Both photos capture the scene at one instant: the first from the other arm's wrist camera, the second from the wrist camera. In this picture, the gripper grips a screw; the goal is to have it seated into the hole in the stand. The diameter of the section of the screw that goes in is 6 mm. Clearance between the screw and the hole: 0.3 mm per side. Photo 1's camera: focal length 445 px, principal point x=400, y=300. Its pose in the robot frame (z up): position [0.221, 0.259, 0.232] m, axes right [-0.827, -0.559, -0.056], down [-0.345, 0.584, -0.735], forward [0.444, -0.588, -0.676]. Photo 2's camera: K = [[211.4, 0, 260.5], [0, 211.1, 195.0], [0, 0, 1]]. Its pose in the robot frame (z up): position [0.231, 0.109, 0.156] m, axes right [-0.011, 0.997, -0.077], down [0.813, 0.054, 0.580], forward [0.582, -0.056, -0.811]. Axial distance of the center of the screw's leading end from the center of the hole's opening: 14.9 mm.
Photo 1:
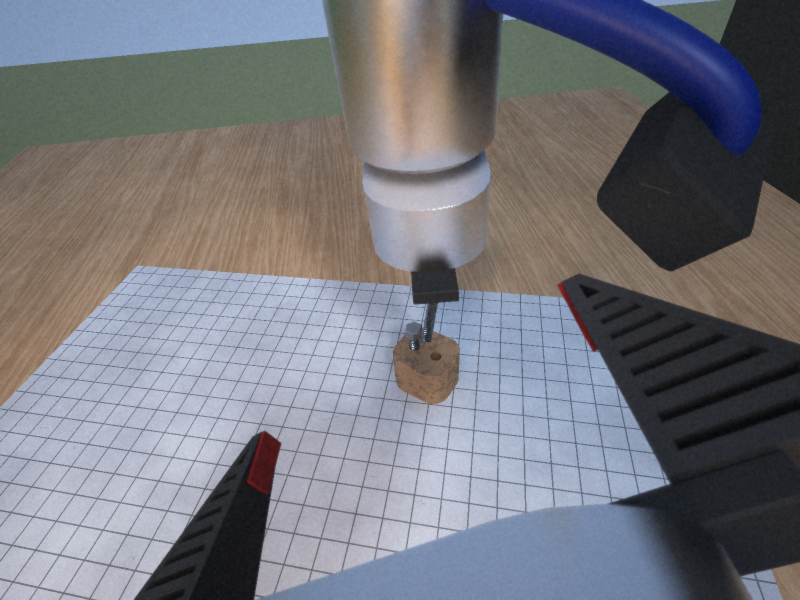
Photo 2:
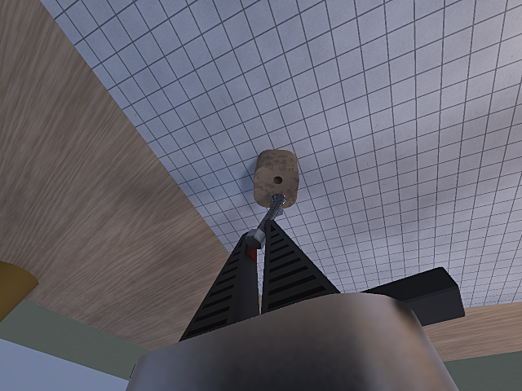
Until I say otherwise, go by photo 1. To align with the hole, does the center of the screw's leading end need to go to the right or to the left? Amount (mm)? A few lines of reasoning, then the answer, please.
Tip at x=426, y=340, hole at x=435, y=356
Gap along the axis ≈ 14.9 mm
Pushed straight in, it lands at x=426, y=357
Its miss has a component of 9.0 px to the left
Scale that way ≈ 1.69 px/mm
Offset = 9.0 / 1.69 = 5.3 mm
Final answer: 5.3 mm right
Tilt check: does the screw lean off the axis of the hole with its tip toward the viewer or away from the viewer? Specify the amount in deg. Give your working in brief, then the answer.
Tip at x=426, y=340
20 mm back along its center line: x=431, y=309
If it were straight, that would be at x=425, y=315
The difference has a component of 7.8 px away from the viewer
At about 1.28 px/mm, that's 7.8 / 1.28 = 6.1 mm
Its tail end leans asin(6.1 / 20) = 18° that way, so its tip points toward the viewer
Final answer: 18 deg toward
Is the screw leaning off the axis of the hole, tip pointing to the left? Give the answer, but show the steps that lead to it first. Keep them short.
Tip at x=426, y=340
20 mm back along its center line: x=431, y=309
If it were straight, that would be at x=425, y=315
The difference has a component of 6.0 px to the right
At about 1.84 px/mm, that's 6.0 / 1.84 = 3.3 mm
Its tail end leans asin(3.3 / 20) = 9° that way, so its tip points to the left
Final answer: Yes
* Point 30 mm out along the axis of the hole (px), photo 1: x=435, y=320
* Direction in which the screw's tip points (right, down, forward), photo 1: [-0.12, 0.90, 0.42]
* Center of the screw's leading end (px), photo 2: x=282, y=197
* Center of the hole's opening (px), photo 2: x=277, y=180
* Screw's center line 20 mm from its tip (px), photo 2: x=270, y=216
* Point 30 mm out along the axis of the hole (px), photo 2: x=277, y=206
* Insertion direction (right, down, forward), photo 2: [0.08, -0.58, 0.81]
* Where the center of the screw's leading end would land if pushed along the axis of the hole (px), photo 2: x=282, y=185
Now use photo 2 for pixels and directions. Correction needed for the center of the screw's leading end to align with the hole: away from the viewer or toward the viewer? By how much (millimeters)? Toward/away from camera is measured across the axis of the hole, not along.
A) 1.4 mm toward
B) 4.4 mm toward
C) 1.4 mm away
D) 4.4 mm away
B
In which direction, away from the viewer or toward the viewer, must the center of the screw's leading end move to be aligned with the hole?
Toward
